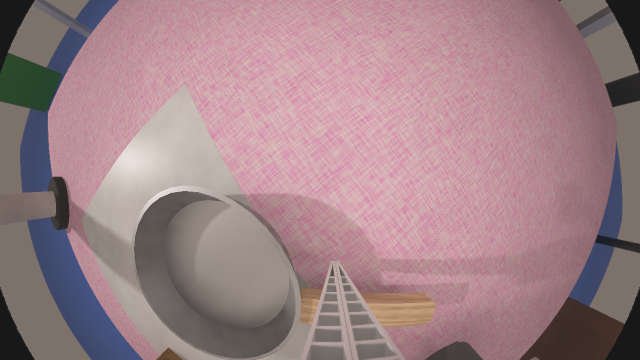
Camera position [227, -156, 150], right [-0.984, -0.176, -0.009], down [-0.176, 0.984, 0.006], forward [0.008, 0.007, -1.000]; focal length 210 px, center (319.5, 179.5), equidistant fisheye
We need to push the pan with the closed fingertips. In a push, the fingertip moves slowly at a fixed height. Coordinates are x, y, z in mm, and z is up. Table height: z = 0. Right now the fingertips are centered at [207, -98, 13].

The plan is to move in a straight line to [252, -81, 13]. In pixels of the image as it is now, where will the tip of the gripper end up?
[269, 275]

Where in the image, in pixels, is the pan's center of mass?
[222, 278]

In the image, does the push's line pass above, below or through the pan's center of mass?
Through it

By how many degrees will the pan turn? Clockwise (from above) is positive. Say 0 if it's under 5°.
0

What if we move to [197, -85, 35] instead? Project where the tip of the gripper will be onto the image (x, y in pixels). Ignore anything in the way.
[349, 299]
